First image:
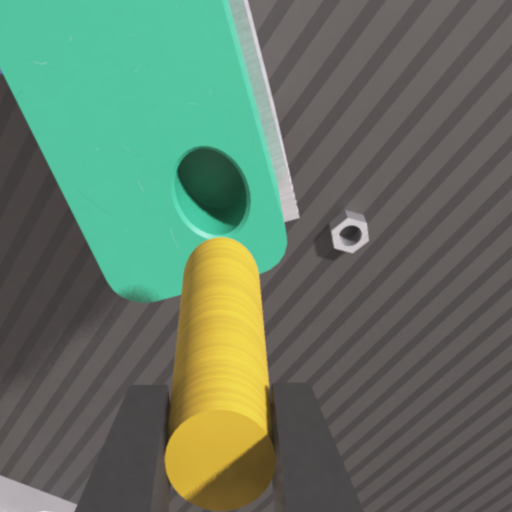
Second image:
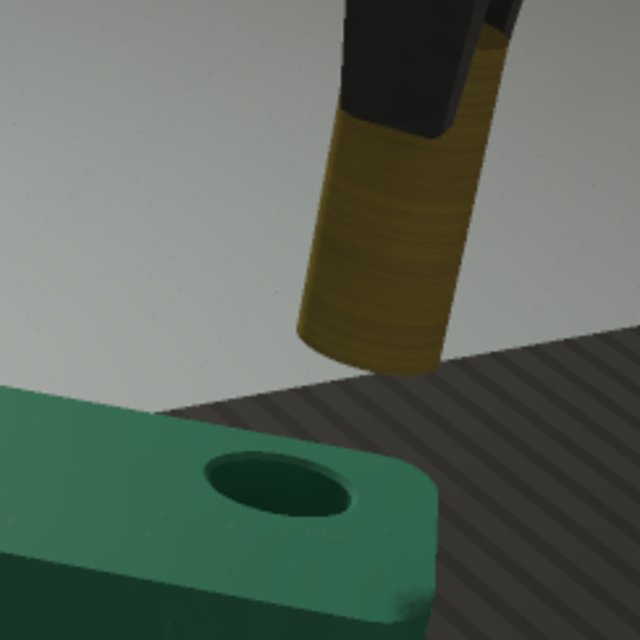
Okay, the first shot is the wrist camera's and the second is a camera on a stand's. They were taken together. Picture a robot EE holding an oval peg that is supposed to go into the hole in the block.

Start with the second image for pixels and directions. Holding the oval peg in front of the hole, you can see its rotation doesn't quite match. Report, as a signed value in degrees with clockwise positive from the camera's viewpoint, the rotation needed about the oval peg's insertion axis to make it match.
-16 degrees
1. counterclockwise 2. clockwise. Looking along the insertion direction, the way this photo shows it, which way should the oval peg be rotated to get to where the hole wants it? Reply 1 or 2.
1
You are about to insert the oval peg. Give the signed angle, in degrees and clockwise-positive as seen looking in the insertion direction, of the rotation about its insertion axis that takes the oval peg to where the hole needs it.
-16°
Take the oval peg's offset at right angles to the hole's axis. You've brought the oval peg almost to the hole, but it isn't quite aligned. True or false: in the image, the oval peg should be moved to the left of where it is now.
True
